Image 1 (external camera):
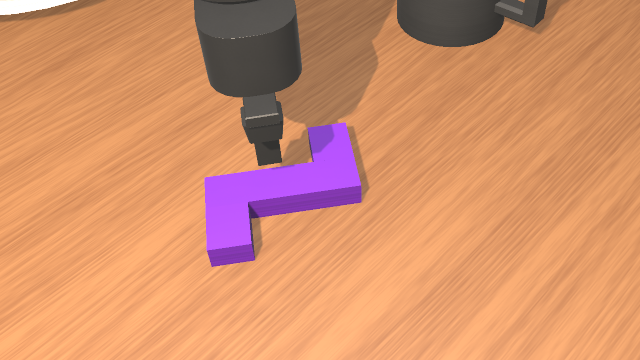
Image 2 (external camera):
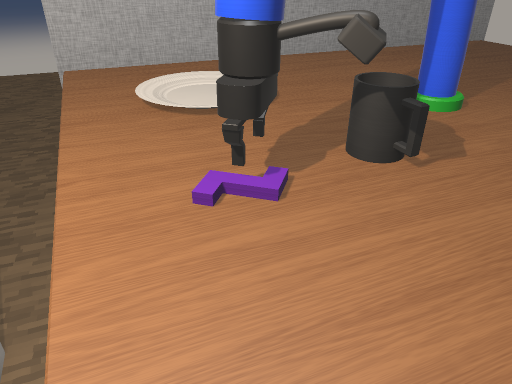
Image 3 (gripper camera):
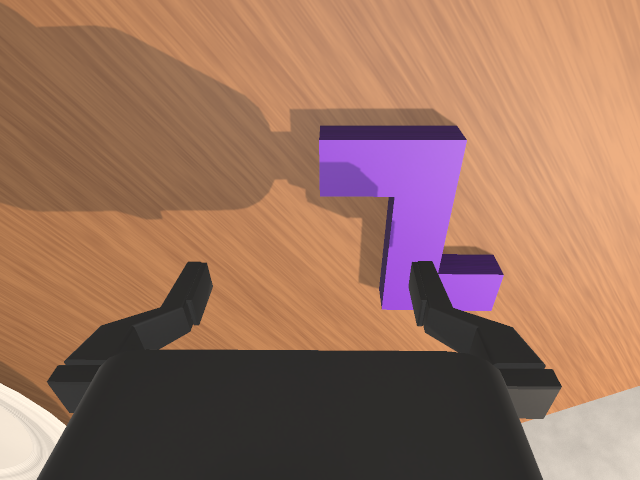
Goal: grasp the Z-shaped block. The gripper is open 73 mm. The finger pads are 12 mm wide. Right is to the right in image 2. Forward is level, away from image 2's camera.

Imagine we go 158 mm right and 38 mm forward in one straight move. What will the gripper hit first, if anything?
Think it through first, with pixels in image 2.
Path of the gripper's tip: (249, 148) to (383, 136)
Height above the table: 29 mm to 29 mm
After 95 mm, the body of the gripper hits the mug at (357, 80).
Answer: The mug
